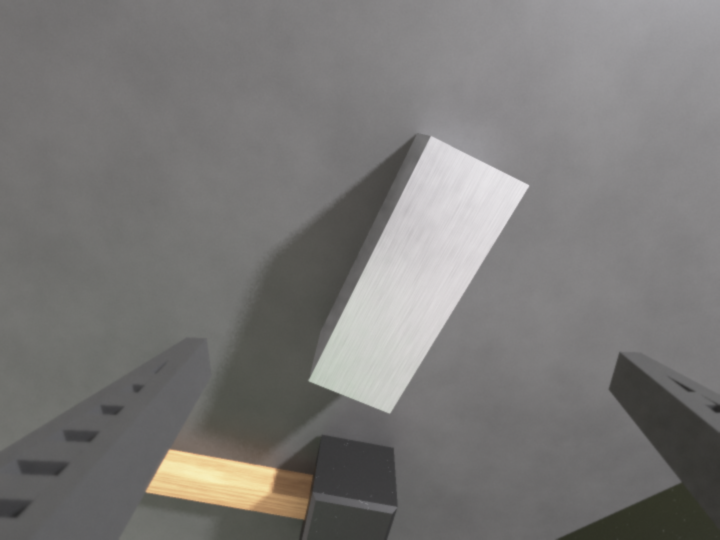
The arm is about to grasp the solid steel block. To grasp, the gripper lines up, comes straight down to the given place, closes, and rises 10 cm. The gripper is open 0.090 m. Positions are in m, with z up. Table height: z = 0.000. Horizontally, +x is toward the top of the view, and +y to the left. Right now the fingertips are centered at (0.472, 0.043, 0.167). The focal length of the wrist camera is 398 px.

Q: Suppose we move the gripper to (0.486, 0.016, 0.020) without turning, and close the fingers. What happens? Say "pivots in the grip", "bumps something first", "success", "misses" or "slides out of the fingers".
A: pivots in the grip

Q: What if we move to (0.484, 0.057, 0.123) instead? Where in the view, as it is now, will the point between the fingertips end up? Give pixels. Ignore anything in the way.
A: (353, 253)

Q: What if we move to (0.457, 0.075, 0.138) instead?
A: (293, 350)

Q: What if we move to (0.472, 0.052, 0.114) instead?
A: (369, 276)

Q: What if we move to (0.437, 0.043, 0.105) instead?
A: (391, 351)
